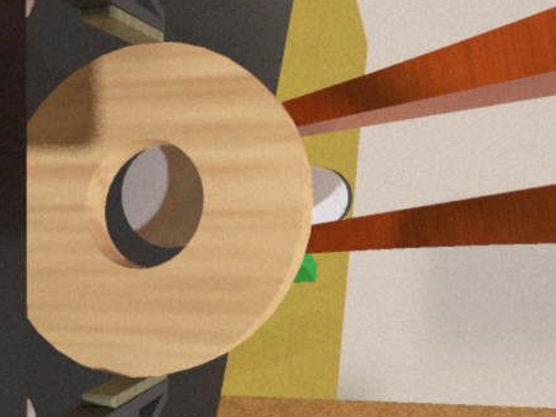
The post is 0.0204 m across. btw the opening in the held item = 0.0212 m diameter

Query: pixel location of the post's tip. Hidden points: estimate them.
(169, 194)
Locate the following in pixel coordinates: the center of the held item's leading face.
(160, 206)
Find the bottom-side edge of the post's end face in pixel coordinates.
(169, 247)
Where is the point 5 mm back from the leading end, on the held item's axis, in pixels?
(143, 202)
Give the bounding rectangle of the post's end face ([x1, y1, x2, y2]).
[122, 142, 218, 247]
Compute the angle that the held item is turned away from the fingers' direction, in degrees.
7°
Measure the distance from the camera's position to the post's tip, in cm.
11.7 cm
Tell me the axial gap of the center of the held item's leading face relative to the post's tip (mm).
12.9 mm
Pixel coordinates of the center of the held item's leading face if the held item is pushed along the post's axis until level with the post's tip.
(196, 205)
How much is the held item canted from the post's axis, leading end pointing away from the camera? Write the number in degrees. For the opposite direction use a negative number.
-1
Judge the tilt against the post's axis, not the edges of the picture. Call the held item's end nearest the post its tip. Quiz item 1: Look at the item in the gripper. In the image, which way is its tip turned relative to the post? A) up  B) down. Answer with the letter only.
B
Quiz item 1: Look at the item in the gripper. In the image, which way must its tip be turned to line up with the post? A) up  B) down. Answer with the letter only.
A
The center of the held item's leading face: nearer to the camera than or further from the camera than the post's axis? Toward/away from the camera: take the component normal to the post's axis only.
Nearer
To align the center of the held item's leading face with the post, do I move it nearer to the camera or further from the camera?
Further
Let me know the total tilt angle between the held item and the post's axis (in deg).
7°
